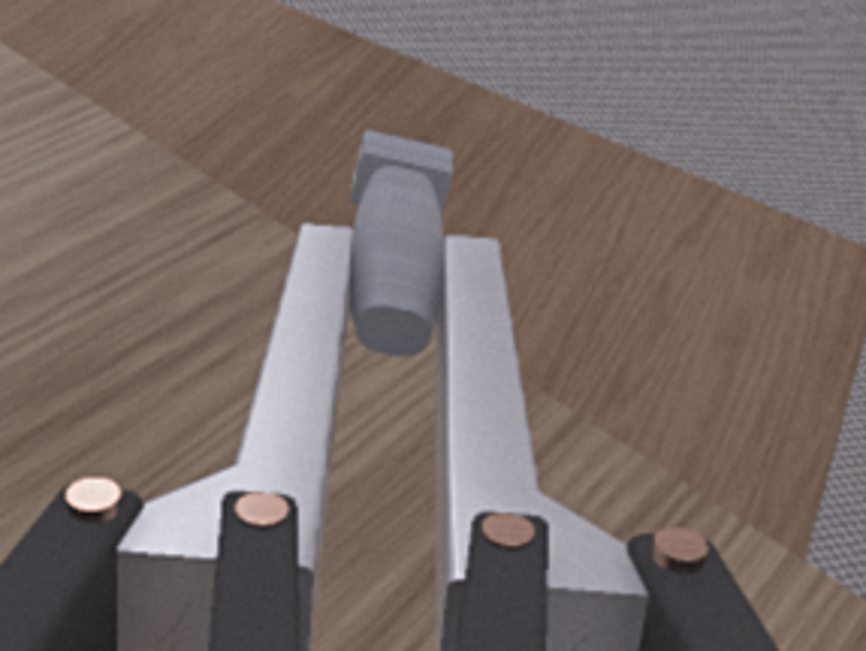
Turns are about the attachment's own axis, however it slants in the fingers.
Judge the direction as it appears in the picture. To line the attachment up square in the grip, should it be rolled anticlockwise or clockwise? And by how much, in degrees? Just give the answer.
anticlockwise, 9.4°

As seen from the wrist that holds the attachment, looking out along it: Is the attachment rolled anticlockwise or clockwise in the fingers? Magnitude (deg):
clockwise, 9.4°

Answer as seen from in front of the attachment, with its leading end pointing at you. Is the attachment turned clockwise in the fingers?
no

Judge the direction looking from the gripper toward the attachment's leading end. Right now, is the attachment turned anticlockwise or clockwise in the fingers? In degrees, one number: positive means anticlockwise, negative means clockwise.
-9.4
